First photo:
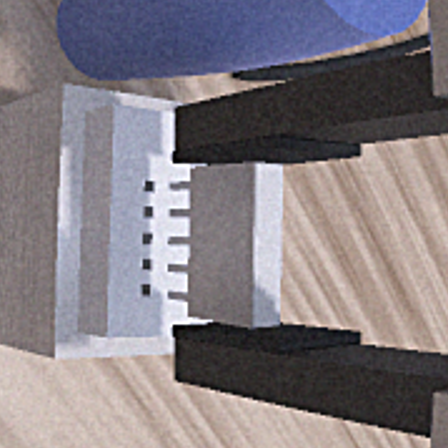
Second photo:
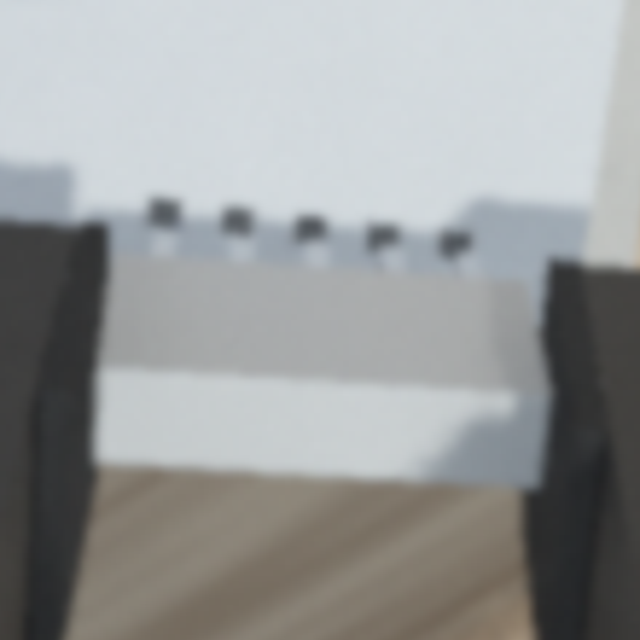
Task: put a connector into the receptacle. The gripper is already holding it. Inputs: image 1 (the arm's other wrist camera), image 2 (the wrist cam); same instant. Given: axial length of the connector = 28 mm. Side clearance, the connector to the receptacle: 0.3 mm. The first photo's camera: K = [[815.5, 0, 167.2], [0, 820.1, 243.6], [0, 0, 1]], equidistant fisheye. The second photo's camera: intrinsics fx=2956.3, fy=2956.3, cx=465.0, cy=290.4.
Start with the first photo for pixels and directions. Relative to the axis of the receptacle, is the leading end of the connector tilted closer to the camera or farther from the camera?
Farther
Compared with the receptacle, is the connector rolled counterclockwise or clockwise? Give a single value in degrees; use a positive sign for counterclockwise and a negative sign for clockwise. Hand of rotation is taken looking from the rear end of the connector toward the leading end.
+2
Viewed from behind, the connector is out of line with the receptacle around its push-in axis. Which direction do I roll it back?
Clockwise
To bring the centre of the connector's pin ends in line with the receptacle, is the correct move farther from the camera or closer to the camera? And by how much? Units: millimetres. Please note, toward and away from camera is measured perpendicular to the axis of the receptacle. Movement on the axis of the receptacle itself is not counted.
Closer, 0.8 mm
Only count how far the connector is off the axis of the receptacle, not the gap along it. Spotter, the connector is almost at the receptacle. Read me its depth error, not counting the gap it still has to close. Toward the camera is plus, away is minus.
-0.8 mm
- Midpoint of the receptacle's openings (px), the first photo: (148, 238)
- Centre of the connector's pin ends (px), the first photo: (171, 240)
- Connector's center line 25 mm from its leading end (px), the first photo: (256, 244)
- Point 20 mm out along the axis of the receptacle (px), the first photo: (212, 237)
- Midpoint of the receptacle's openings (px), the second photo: (309, 231)
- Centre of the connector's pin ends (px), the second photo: (316, 252)
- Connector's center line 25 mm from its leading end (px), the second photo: (321, 408)
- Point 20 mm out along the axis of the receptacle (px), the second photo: (303, 336)
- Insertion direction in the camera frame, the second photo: [-0.03, -0.35, 0.94]
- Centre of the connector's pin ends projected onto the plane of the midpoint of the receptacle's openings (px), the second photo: (317, 220)
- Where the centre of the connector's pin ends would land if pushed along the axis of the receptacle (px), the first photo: (151, 240)
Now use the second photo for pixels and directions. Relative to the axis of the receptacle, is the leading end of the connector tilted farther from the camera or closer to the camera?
Closer
